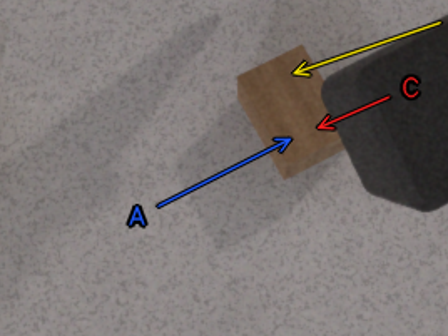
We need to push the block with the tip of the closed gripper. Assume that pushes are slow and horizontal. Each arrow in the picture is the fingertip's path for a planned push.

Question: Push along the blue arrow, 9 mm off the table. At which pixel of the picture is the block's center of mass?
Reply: [292, 113]

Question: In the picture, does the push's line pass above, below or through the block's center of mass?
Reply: Below it

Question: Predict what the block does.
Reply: It slides, and turns counterclockwise by about 30° (seen from above).
